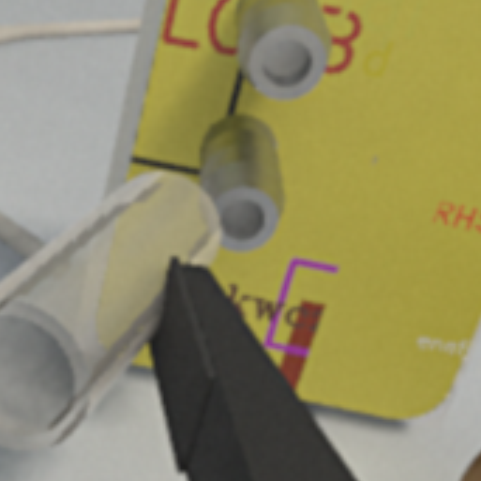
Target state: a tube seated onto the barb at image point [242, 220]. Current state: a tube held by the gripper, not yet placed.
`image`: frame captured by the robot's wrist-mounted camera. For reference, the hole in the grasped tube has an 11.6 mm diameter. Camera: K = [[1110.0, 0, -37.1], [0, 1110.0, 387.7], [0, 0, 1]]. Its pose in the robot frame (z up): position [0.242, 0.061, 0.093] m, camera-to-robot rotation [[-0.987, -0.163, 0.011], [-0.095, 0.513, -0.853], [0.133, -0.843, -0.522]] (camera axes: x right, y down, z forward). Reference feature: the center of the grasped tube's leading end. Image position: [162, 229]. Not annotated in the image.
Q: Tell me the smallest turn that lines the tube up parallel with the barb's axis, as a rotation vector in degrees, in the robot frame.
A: [-2, 0, 15]
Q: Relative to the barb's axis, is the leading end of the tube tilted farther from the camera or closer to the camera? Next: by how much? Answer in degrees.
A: farther, 5 degrees
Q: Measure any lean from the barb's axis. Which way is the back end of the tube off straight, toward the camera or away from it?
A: Toward the camera, by 5°.
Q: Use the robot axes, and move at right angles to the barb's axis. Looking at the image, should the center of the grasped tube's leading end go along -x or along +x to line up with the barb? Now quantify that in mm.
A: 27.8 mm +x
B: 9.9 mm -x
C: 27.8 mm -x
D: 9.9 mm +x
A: B
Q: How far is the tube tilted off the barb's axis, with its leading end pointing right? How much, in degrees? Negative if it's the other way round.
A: +14
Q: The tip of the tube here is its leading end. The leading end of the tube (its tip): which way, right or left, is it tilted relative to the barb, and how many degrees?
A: Right, 14°
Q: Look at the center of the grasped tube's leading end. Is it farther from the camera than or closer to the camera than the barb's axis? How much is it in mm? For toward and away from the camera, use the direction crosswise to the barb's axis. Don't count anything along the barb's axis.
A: closer, 2.1 mm
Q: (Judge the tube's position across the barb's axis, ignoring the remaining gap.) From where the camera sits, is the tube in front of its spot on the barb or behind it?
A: in front
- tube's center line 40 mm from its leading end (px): [40, 350]
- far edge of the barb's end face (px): [241, 251]
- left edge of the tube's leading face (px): [106, 226]
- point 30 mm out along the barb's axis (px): [248, 325]
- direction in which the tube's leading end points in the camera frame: [0.43, -0.39, 0.81]
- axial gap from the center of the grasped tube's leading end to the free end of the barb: 8.4 mm
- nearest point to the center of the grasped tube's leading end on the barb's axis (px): [244, 245]
